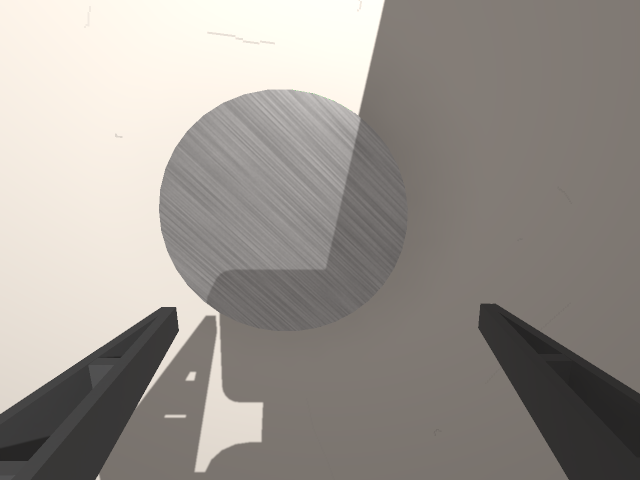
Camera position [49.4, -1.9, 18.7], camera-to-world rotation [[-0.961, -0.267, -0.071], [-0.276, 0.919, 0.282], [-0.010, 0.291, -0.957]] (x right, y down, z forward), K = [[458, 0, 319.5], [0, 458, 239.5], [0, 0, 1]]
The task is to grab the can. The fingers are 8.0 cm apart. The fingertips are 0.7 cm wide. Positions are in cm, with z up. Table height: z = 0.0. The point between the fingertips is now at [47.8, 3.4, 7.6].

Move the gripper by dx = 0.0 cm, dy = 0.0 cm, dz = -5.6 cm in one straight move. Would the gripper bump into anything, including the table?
Yes

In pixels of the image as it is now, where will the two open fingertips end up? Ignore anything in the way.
[222, 252] and [432, 250]

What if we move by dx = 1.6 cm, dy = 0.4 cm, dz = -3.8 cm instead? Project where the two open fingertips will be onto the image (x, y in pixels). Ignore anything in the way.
[162, 266] and [394, 263]

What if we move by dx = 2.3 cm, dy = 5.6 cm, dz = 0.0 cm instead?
[64, 463] and [333, 461]
